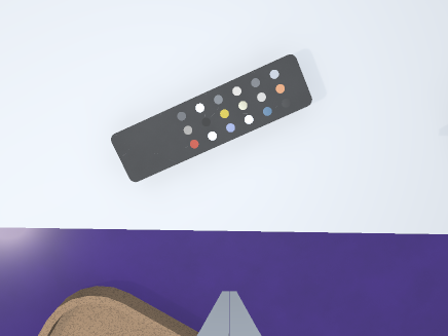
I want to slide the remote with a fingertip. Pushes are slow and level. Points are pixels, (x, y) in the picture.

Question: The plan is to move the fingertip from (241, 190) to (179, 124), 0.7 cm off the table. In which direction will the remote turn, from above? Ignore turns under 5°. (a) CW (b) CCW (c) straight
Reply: a
